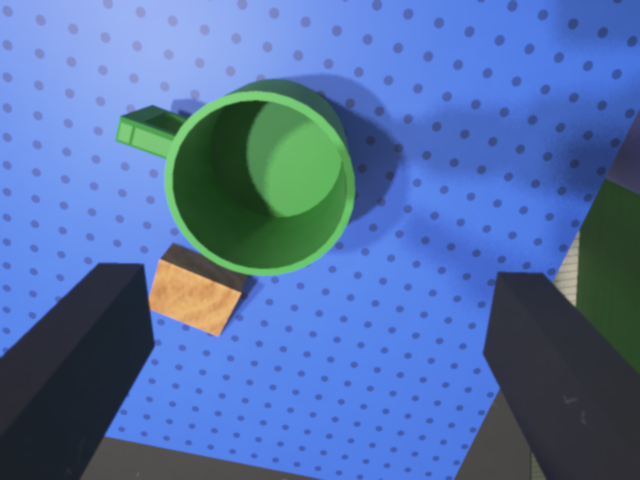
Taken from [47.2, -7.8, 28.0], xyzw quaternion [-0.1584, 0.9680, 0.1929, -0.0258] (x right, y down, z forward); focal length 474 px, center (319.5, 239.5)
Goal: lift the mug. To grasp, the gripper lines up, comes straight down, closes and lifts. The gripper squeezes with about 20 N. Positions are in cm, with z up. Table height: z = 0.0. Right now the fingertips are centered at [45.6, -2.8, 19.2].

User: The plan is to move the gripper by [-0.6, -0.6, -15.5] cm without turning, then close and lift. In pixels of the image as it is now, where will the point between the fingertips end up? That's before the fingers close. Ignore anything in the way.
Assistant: [338, 145]

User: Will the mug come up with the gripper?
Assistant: Yes

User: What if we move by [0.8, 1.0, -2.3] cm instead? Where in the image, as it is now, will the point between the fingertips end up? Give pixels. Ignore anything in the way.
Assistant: [278, 285]

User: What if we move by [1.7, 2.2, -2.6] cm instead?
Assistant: [238, 310]
